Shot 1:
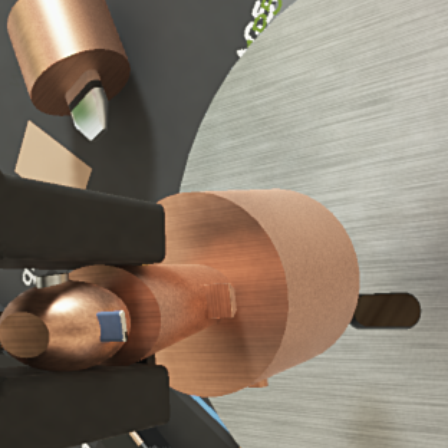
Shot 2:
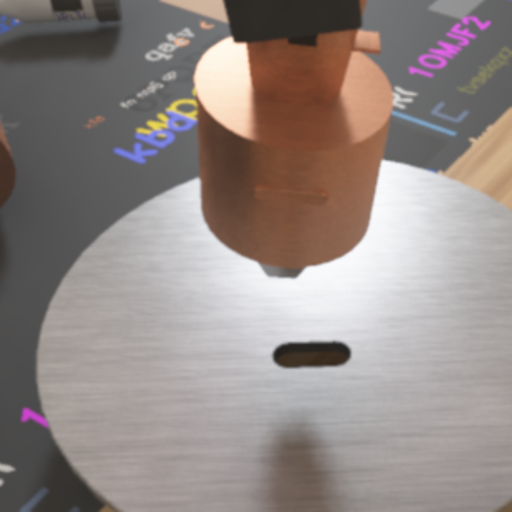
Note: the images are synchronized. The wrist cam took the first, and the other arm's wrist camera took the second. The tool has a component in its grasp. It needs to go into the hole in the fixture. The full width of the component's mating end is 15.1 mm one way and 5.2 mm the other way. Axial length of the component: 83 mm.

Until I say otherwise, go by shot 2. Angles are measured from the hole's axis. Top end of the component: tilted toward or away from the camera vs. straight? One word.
toward
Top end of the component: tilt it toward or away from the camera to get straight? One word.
away
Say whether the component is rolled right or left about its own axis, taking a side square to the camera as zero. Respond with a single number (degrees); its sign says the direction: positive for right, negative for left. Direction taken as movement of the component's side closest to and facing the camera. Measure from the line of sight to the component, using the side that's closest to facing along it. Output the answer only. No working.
+2
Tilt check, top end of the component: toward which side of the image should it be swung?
Left
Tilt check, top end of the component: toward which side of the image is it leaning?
Right
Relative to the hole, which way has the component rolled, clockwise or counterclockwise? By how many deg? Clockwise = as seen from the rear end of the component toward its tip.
0°
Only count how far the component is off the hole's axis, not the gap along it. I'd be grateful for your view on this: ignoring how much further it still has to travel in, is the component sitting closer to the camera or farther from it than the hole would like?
farther
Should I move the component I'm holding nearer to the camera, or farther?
I should move it nearer.
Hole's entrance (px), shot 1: [381, 311]
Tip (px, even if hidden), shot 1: [317, 268]
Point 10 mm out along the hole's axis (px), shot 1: [357, 314]
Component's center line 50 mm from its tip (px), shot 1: [179, 299]
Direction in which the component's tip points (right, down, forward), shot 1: [0.64, -0.15, 0.76]
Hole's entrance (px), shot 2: [311, 354]
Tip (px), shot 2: [282, 274]
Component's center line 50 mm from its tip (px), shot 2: [297, 64]
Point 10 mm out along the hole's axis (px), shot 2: [309, 323]
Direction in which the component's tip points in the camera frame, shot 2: [-0.15, 0.53, 0.83]
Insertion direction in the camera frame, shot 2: [-0.01, 0.60, 0.80]
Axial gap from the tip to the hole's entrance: 15 mm
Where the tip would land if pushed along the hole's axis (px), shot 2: [287, 322]
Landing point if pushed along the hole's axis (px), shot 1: [355, 266]
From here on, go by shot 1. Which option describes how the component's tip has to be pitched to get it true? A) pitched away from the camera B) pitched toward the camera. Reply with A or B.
B
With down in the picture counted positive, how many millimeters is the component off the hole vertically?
-11 mm
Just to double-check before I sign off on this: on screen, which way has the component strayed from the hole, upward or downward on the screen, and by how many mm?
Upward, 11 mm
